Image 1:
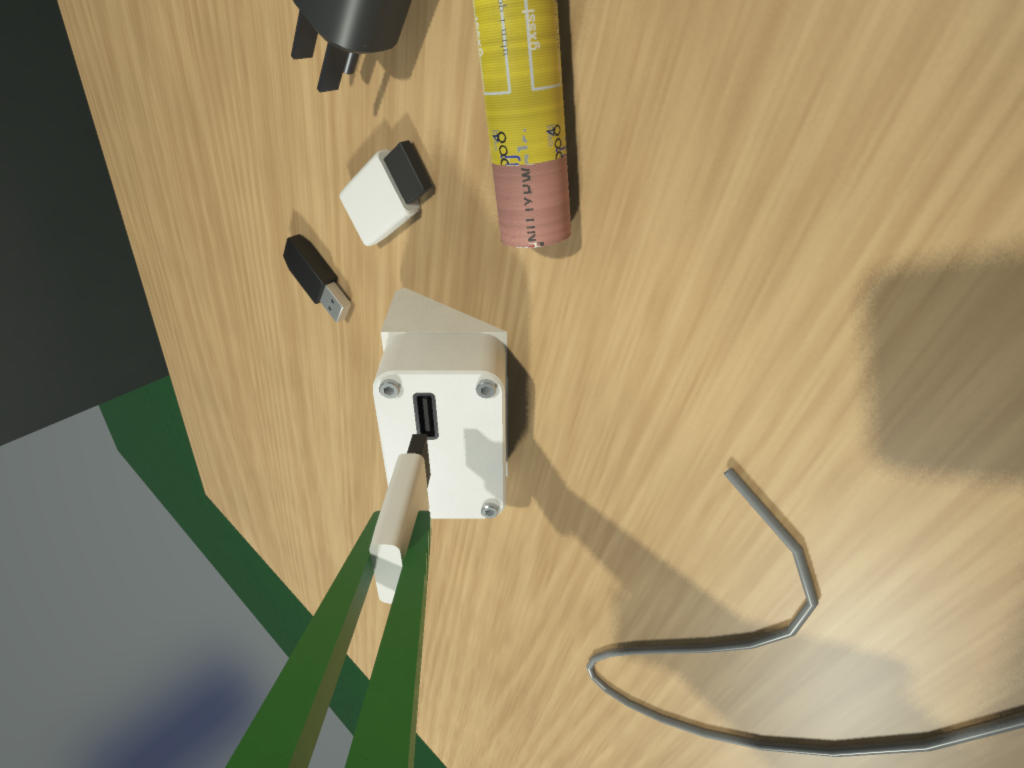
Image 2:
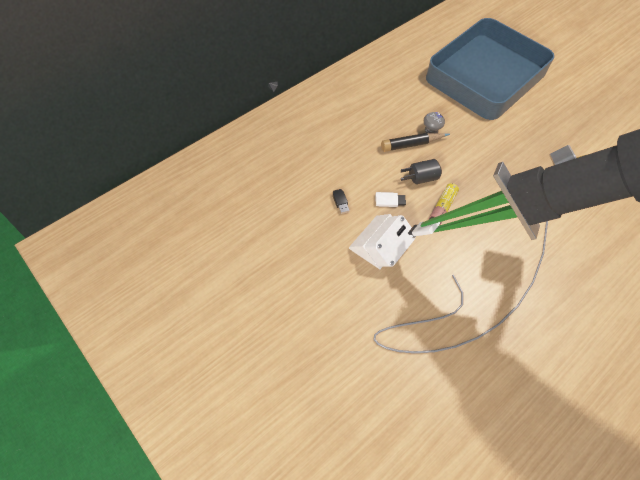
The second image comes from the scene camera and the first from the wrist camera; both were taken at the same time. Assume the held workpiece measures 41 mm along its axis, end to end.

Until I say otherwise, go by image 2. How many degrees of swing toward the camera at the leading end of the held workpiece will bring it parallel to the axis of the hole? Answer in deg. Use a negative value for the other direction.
2.1
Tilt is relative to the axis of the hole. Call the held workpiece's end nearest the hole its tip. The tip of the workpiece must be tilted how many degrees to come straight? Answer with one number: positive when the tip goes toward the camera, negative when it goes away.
+2.1°
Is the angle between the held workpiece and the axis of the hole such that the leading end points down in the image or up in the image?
Down
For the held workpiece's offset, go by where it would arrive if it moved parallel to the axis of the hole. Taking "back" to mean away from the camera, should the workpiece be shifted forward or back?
forward
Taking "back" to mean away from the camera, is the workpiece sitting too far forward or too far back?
too far back
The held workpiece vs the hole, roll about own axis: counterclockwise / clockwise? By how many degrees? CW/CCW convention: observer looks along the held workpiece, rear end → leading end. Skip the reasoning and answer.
0.0°
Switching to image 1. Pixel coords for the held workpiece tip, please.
(421, 454)
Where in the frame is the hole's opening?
(426, 416)
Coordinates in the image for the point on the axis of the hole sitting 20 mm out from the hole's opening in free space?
(417, 460)
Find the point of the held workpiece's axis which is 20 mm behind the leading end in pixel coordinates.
(407, 506)
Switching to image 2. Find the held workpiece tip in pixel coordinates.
(411, 230)
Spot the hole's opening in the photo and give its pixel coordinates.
(401, 230)
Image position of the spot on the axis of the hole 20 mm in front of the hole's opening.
(412, 229)
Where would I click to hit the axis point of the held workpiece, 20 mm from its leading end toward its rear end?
(422, 228)
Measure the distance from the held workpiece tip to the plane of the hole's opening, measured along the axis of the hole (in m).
0.0180
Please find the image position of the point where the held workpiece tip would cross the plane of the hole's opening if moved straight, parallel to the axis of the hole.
(401, 230)
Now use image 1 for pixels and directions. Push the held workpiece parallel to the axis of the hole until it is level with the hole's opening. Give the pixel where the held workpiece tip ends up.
(429, 415)
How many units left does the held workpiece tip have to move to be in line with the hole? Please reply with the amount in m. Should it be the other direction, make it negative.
0.0009
